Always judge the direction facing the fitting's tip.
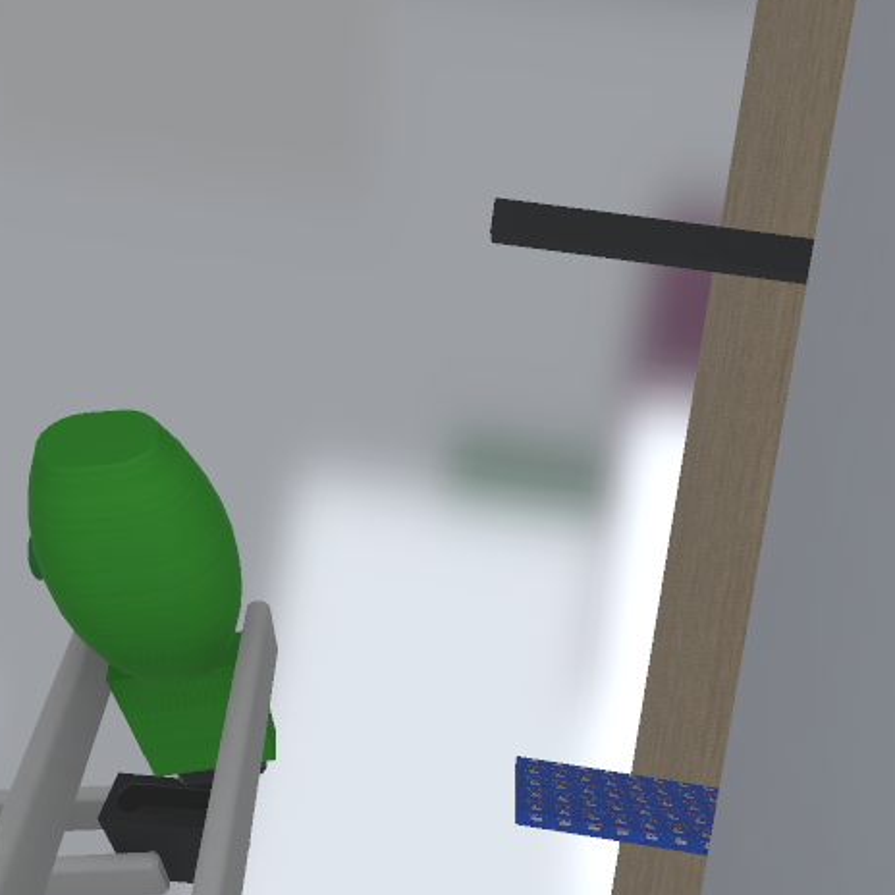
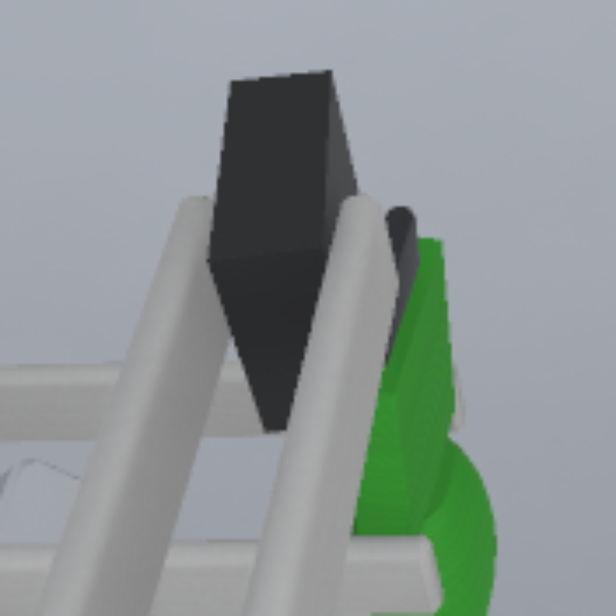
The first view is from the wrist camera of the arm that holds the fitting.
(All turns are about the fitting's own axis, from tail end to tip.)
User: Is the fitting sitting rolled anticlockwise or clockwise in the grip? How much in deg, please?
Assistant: 6° clockwise
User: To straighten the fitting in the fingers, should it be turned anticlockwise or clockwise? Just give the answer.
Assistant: Anticlockwise
